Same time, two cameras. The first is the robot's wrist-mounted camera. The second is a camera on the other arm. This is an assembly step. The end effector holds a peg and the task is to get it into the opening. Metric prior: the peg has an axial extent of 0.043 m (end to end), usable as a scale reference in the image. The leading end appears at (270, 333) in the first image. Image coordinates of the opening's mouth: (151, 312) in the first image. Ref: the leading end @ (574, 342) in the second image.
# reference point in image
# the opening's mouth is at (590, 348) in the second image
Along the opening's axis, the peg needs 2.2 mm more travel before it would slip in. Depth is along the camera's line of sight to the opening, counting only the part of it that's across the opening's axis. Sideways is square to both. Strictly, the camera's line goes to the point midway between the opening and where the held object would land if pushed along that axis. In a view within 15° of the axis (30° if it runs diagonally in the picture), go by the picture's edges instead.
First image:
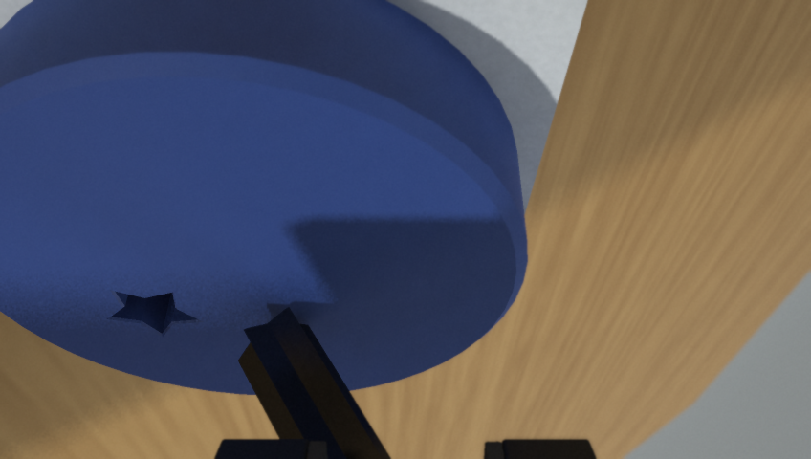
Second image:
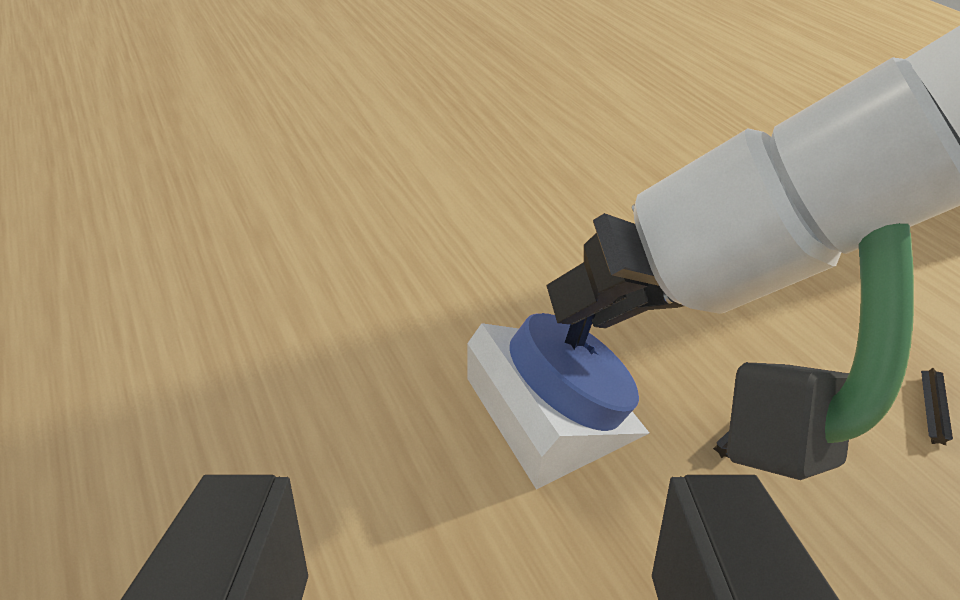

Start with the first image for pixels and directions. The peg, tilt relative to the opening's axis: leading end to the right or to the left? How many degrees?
29.5 deg left
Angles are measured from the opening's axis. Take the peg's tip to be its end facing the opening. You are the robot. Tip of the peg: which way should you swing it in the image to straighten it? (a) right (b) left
a
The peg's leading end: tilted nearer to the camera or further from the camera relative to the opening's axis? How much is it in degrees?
12.8 deg further
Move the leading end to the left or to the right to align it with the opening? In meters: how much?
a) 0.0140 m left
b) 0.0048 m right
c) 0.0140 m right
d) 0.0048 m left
a
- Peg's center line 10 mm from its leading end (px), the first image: (308, 399)
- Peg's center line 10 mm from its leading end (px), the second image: (578, 328)
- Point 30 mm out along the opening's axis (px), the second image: (628, 301)
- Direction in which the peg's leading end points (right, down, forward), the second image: [-0.10, 0.66, 0.74]
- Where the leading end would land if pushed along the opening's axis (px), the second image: (571, 345)
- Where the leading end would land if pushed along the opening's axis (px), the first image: (272, 317)
